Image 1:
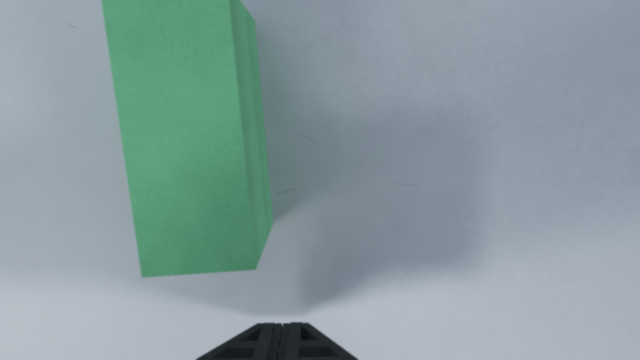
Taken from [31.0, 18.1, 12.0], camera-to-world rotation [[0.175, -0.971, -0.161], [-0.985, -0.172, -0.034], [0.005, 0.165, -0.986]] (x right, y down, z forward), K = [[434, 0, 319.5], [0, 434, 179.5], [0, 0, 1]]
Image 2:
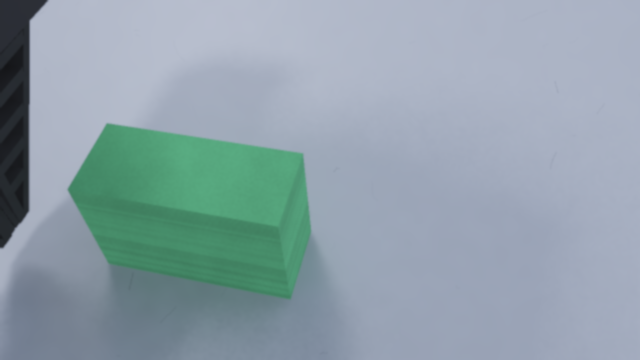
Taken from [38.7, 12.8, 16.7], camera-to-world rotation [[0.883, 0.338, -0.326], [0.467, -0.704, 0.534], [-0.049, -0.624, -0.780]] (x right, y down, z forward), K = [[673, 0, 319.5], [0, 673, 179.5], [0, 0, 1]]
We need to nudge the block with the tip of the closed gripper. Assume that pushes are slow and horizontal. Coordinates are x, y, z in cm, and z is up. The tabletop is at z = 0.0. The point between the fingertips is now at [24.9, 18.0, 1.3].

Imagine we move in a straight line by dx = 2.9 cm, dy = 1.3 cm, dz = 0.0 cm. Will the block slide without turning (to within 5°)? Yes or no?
Yes

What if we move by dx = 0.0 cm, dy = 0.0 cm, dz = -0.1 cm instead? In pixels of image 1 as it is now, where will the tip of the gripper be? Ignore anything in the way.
[283, 334]
